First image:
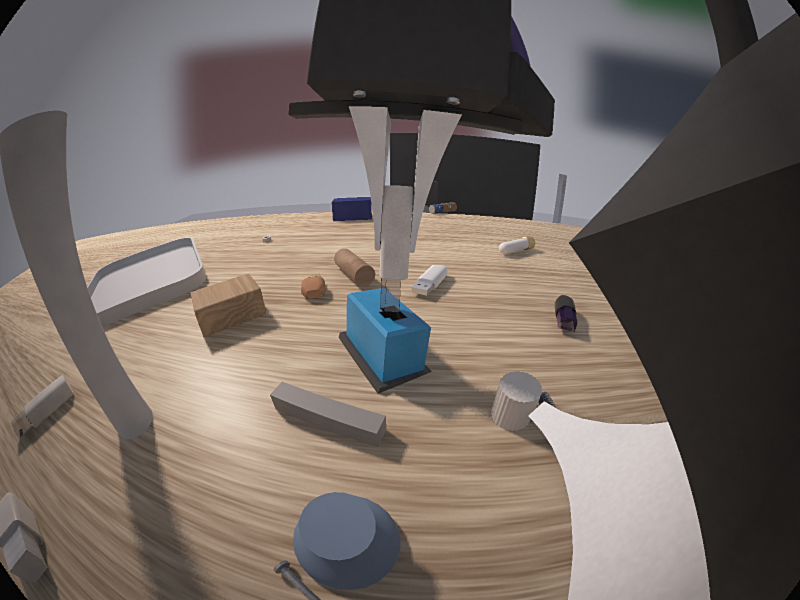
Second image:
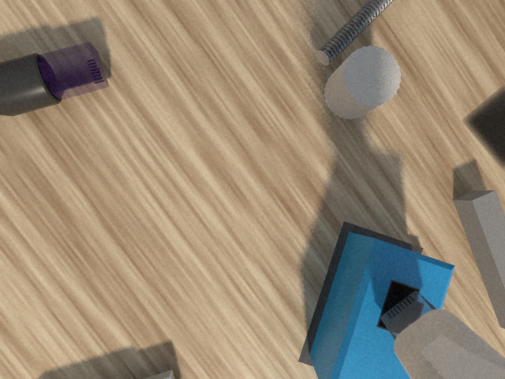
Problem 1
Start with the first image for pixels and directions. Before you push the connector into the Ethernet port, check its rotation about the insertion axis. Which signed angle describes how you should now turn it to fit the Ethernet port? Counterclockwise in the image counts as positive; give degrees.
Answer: +31°

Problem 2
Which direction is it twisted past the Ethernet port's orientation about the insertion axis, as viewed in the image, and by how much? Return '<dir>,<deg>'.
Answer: clockwise,31

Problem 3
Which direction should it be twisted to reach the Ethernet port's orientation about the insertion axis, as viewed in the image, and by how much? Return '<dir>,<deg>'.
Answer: counterclockwise,31

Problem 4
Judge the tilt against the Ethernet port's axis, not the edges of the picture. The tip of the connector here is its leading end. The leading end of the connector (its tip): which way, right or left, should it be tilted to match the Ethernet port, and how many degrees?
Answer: Left, 3°

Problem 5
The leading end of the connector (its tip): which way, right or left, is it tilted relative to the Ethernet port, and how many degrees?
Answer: Right, 3°

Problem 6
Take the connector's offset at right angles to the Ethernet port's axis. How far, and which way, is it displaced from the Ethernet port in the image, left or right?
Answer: 0.8 mm left

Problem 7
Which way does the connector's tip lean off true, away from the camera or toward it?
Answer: Toward

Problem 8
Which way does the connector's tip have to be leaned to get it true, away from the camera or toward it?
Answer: Away

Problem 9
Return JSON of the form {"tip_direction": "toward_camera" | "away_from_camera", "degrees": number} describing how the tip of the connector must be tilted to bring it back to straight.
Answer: {"tip_direction": "away_from_camera", "degrees": 8}
